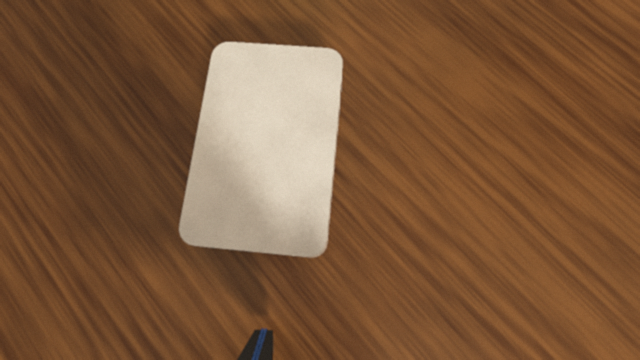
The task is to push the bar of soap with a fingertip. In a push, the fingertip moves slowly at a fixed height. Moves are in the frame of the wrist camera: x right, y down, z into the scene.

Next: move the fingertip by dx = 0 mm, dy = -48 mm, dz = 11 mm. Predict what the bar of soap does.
It slides along with almost no turn.

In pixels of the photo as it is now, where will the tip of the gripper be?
[269, 201]

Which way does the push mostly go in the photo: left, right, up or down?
up

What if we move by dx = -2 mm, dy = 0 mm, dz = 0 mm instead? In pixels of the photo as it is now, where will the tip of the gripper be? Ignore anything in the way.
[259, 336]

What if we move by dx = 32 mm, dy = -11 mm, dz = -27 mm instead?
[362, 340]
